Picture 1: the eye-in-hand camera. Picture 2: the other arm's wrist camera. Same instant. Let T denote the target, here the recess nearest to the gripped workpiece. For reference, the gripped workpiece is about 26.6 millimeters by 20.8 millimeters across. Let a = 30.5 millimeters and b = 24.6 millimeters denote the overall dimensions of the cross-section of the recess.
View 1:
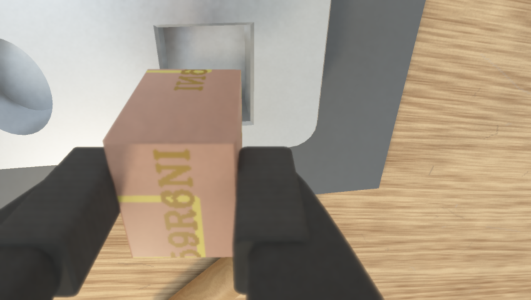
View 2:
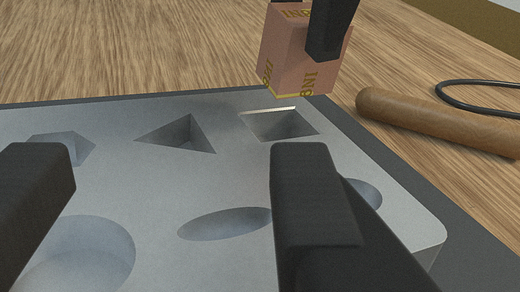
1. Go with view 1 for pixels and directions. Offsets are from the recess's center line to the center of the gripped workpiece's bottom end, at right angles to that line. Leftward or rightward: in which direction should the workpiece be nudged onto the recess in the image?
Rightward
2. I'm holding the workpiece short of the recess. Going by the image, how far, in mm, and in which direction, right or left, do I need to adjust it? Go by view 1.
3.2 mm, right
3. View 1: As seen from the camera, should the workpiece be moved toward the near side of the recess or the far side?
near
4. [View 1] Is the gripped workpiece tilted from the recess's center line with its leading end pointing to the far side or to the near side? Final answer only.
far side
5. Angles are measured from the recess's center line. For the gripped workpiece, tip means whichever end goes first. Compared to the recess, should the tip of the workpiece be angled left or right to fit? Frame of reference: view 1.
Left.
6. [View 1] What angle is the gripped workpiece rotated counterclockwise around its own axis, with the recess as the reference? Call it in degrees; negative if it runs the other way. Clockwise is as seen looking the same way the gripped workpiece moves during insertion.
0
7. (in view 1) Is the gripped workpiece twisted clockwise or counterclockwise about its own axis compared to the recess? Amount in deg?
0°
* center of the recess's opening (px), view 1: (208, 80)
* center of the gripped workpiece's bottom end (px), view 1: (199, 120)
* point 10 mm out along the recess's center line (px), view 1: (210, 95)
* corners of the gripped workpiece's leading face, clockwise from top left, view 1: (148, 68), (241, 68), (242, 165), (163, 165)
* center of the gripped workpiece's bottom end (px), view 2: (292, 83)
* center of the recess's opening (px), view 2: (279, 122)
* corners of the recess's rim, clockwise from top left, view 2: (238, 113), (294, 107), (321, 132), (261, 141)
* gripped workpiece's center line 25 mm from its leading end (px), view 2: (307, 29)
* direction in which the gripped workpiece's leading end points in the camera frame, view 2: [-0.17, 0.75, 0.65]
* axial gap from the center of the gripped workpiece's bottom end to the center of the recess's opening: 21.5 mm
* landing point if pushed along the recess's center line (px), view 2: (284, 126)
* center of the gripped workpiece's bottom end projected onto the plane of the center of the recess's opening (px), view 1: (197, 83)
